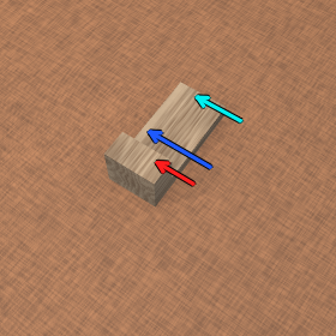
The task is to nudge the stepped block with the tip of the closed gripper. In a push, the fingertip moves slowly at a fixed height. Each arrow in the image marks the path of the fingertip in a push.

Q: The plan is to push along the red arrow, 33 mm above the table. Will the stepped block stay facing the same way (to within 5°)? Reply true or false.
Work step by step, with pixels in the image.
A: The push goes from (193, 183) to (157, 162).
In the image, it goes mostly left.
The center of mass is at (159, 149). Projected to the push's height, it's at (159, 138).
The push's line passes below the center of mass.
Pushing left, below the center of mass, turns it clockwise.
Answer: false
